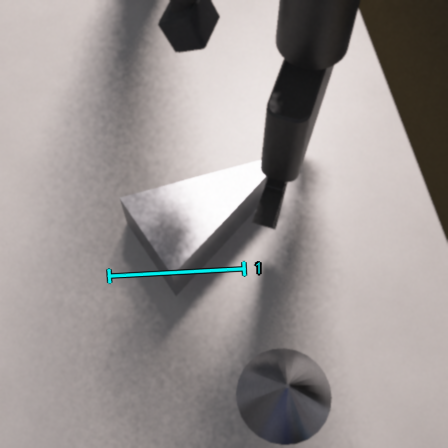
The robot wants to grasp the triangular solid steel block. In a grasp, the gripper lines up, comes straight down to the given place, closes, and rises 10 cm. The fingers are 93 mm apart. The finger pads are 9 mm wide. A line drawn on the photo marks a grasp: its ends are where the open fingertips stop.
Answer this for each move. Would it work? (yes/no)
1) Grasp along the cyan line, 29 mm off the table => no
